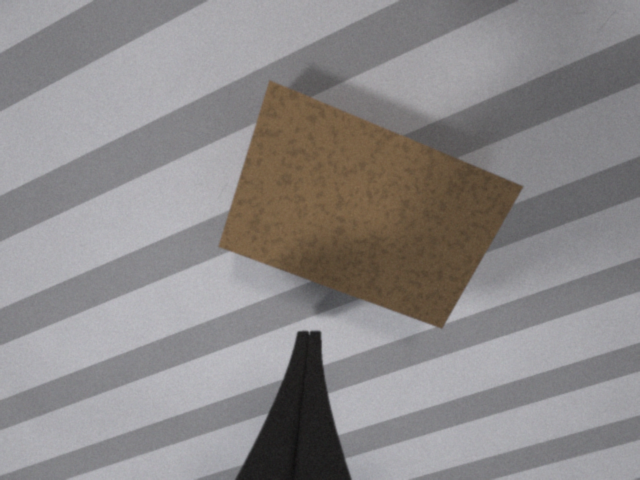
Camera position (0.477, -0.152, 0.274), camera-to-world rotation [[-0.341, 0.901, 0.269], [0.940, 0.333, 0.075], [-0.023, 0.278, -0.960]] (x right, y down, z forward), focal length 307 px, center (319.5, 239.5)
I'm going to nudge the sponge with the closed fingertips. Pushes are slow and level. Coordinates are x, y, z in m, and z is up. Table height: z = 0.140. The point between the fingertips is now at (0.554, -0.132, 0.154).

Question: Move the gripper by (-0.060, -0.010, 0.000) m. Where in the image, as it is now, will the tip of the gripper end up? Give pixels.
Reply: (335, 201)

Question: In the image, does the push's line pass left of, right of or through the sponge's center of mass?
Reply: Left of it

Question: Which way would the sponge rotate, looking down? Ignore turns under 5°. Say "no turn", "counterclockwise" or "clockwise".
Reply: clockwise

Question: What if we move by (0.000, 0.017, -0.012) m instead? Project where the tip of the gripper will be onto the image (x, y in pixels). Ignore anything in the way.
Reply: (344, 332)

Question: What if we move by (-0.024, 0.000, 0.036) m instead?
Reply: (328, 341)

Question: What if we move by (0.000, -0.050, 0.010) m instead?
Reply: (189, 311)

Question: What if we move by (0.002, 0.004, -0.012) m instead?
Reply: (317, 327)
